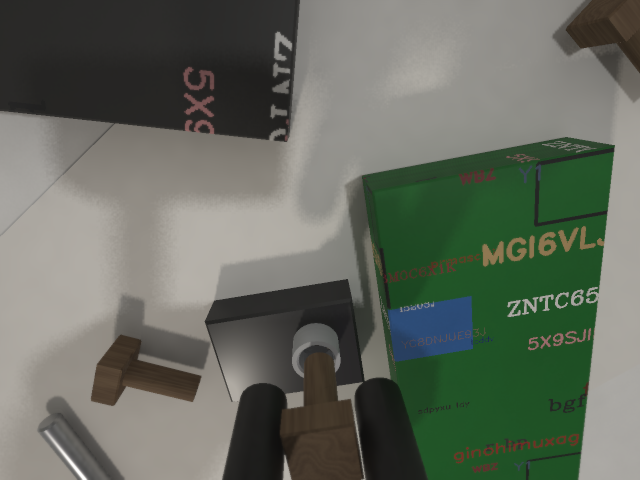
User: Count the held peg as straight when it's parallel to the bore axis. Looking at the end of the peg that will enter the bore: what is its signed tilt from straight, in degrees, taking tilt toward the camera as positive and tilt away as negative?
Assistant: -3°
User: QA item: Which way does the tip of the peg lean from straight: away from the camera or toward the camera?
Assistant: The tip leans 3° away from the camera.
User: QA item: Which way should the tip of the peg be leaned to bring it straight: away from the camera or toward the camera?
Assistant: The tip should be leaned 3° toward the camera.
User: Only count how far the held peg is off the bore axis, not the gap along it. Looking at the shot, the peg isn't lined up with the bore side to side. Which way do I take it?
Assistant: Left
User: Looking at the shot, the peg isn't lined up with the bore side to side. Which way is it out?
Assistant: Right
